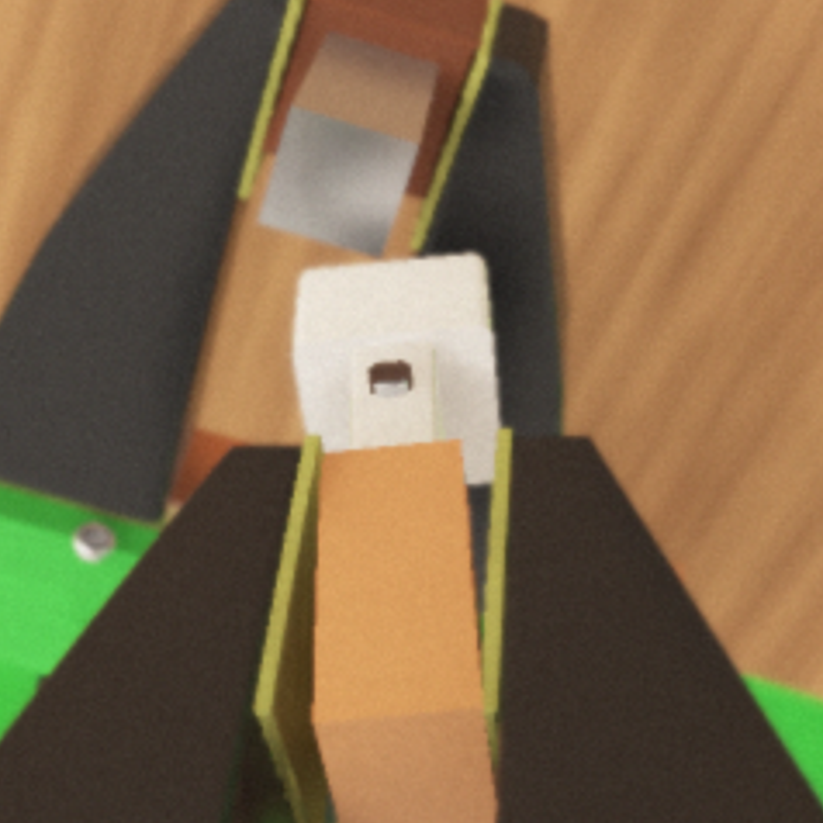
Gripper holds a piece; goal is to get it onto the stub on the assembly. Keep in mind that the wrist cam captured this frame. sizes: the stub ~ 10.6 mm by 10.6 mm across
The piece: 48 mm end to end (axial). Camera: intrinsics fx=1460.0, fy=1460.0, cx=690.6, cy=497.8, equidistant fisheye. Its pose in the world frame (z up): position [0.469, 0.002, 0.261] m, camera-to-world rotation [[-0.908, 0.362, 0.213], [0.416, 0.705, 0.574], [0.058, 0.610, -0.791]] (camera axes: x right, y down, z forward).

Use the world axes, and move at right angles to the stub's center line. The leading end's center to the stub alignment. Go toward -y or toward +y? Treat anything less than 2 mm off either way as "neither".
-y

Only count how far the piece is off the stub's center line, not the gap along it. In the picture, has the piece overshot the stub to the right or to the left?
It has overshot to the right.

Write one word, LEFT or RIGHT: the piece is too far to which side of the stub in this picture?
RIGHT

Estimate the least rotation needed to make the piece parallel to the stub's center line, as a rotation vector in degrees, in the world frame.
[6, 3, 0]

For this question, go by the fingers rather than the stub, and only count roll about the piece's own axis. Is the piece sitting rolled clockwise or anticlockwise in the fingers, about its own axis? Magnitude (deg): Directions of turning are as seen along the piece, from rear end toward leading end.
0°

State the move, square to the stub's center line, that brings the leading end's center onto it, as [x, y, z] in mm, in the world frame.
[-1.2, -12.8, -0.4]

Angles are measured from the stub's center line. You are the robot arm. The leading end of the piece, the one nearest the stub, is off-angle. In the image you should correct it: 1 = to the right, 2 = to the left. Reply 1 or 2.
1

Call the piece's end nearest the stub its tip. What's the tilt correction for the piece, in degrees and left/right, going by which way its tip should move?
7° right

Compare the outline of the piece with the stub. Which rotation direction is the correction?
Clockwise

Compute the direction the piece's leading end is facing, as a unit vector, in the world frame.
[0.08, -0.08, -0.99]

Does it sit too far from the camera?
Yes.

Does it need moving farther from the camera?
No.

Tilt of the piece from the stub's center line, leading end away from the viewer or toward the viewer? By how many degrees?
3° toward
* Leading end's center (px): [399, 337]
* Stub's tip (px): [336, 183]
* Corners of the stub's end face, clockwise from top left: [290, 105], [419, 144], [381, 259], [257, 222]
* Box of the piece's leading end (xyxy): [298, 251, 495, 418]
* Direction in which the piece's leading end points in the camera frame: [-0.17, -0.63, 0.75]
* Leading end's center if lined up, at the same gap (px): [329, 203]
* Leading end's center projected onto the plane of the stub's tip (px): [404, 314]
